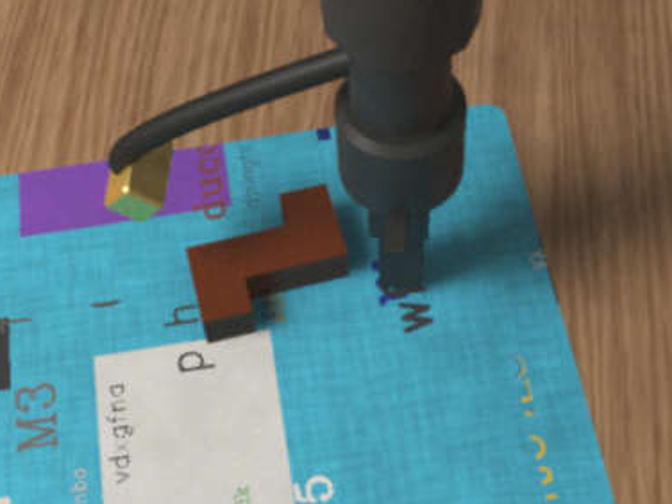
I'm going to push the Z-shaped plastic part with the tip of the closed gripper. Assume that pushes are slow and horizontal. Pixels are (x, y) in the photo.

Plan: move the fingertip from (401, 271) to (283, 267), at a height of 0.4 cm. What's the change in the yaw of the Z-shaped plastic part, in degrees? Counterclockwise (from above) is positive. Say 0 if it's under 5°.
0
